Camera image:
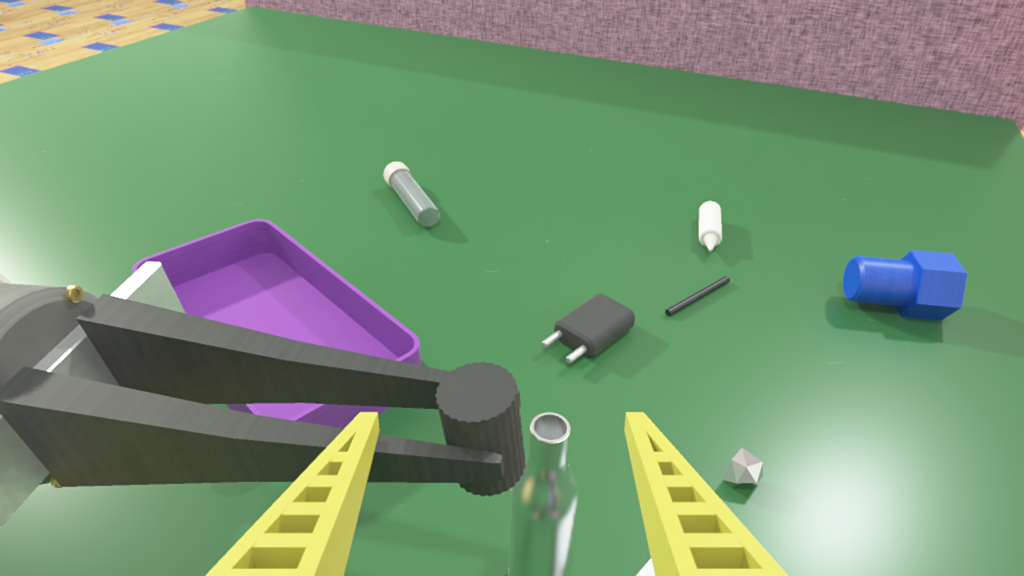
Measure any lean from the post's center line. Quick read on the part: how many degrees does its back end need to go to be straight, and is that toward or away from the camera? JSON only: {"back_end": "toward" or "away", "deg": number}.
{"back_end": "away", "deg": 2}
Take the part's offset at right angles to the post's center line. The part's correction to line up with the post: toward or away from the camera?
Away
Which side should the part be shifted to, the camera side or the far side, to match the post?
The far side, 32.8 mm.
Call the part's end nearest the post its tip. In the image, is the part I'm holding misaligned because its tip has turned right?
Yes
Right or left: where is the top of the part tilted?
left
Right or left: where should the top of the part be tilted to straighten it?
right
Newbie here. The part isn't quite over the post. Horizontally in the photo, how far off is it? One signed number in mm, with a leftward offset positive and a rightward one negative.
+17.0 mm
